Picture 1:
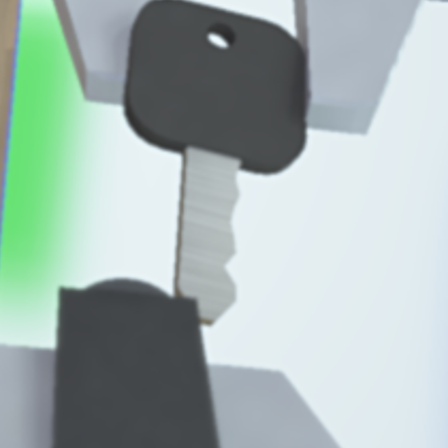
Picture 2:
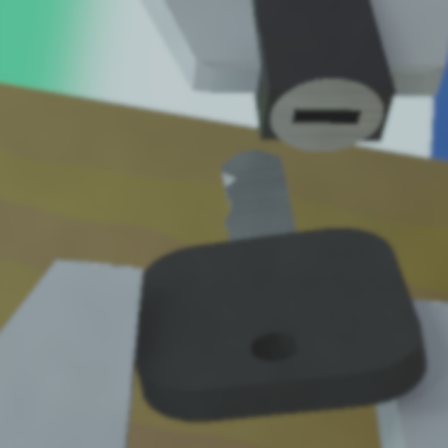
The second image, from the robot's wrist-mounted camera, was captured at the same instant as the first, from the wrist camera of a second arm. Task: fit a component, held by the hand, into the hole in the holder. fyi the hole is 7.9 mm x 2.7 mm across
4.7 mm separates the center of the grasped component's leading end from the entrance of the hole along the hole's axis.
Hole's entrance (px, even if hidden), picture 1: [123, 325]
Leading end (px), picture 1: [204, 322]
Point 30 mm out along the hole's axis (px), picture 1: [116, 178]
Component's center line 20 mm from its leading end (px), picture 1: [211, 171]
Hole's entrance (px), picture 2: [326, 116]
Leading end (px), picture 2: [250, 158]
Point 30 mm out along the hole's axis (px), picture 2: [375, 347]
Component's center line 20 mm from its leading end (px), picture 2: [261, 239]
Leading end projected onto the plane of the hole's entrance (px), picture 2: [245, 127]
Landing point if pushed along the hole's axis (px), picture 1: [208, 351]
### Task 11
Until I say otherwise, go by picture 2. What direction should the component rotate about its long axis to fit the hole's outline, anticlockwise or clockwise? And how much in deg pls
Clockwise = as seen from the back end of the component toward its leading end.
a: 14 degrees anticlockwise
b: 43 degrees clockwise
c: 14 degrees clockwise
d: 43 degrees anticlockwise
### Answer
c
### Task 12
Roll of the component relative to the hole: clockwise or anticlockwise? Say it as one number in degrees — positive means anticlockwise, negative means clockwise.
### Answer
+14
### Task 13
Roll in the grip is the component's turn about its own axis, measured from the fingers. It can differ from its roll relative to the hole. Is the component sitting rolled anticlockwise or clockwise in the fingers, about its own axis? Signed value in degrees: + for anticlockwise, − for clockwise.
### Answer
+15
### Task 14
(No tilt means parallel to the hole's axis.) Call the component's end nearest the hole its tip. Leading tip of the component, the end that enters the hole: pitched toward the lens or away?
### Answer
Away
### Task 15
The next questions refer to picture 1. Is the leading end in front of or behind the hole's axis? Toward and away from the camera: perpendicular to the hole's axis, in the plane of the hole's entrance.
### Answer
Behind
